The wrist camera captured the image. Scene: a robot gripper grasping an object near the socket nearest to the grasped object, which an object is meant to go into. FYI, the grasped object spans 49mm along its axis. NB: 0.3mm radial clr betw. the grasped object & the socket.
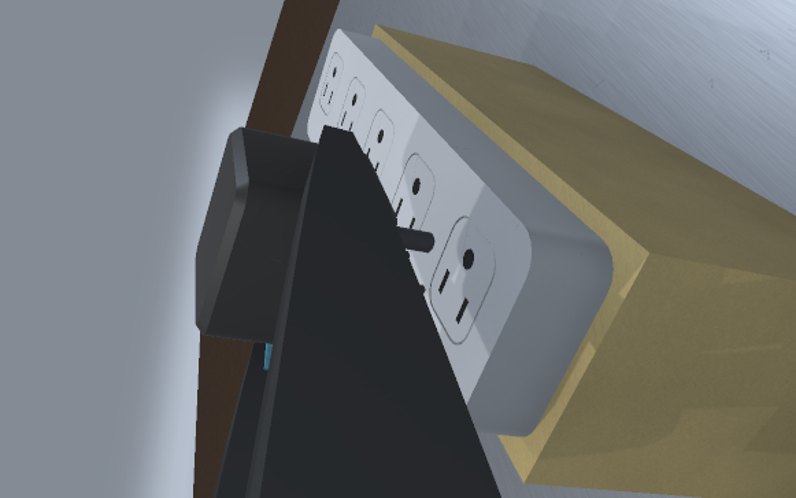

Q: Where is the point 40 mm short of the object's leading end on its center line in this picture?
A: [255, 234]
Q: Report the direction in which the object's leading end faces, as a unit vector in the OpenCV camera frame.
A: [0.95, 0.19, 0.26]
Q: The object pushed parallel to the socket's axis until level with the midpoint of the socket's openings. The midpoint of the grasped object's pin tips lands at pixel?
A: [479, 273]
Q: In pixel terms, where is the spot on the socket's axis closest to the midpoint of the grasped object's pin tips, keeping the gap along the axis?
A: [403, 269]
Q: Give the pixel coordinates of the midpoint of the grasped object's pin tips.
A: [421, 263]
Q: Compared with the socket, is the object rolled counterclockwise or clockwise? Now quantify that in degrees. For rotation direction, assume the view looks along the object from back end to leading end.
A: clockwise, 5 deg
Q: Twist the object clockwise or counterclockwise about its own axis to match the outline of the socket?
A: counterclockwise
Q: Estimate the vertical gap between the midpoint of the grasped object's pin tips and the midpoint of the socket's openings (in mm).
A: 15.5 mm
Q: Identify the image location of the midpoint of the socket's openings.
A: [459, 278]
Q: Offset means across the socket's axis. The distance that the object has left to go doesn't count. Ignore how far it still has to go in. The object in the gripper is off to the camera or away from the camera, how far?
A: To the camera, 9.0 mm.
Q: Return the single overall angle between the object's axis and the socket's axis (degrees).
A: 1 deg
